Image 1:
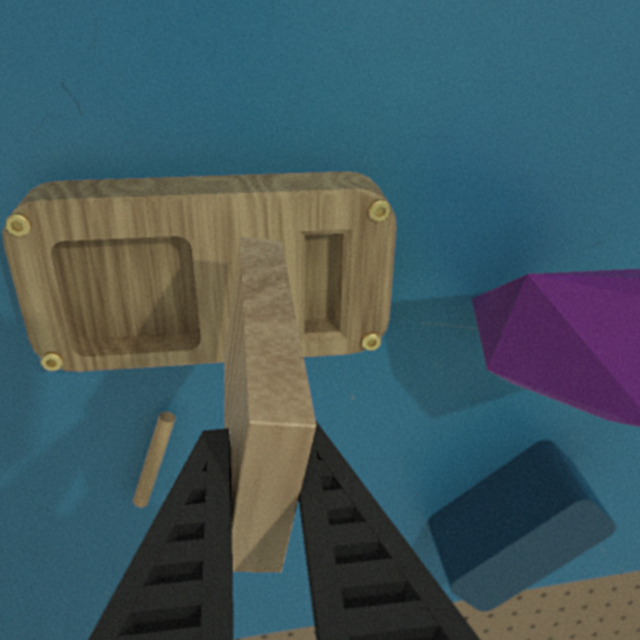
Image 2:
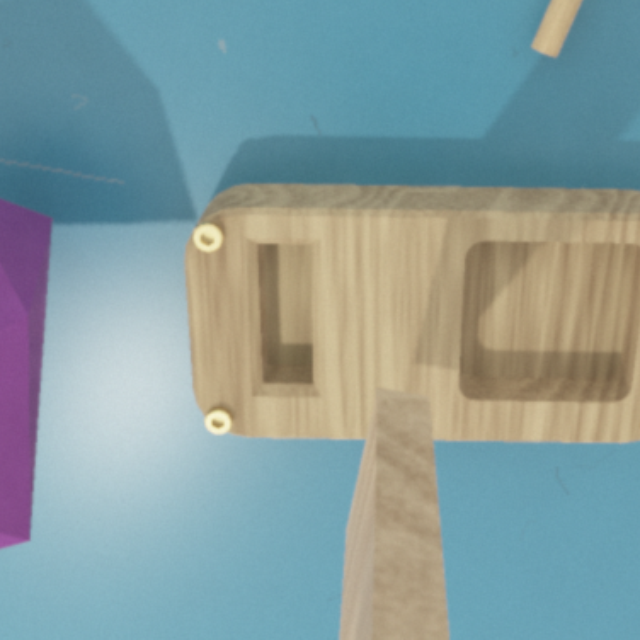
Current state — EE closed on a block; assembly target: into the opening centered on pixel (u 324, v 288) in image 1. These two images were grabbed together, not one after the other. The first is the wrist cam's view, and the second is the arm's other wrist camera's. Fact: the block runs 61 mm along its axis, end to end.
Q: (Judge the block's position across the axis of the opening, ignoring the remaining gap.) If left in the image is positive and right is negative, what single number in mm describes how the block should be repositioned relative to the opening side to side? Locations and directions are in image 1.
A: -18.4 mm
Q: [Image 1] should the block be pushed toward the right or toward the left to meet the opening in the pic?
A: toward the right
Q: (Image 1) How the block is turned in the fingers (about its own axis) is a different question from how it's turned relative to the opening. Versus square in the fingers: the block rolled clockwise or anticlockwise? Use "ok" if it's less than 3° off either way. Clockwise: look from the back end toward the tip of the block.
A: Clockwise
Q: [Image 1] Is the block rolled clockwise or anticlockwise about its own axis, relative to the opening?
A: Clockwise
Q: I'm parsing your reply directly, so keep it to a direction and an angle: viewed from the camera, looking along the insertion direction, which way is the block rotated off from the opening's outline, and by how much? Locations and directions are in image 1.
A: clockwise 10°
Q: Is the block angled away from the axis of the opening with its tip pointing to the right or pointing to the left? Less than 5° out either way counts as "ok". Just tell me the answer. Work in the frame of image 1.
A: ok
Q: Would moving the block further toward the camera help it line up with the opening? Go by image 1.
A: No
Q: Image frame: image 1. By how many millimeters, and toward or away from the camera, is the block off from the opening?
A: 16.6 mm toward the camera.
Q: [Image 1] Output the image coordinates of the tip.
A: [251, 298]
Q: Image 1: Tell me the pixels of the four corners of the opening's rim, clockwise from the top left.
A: [305, 237], [344, 236], [341, 335], [305, 337]
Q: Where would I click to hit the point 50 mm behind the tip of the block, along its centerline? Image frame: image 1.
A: [263, 451]
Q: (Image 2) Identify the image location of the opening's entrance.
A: [285, 320]
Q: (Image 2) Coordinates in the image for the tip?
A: [386, 463]
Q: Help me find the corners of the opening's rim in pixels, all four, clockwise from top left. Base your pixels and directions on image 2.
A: [256, 247], [310, 248], [312, 389], [261, 388]
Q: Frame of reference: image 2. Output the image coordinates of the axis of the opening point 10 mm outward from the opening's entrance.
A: [279, 345]
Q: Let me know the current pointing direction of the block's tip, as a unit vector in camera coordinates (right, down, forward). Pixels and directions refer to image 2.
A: [0.00, -0.34, 0.94]
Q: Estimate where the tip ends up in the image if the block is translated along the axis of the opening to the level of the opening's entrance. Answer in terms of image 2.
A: [387, 381]
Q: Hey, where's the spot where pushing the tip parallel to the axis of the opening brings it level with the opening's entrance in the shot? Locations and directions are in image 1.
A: [248, 248]
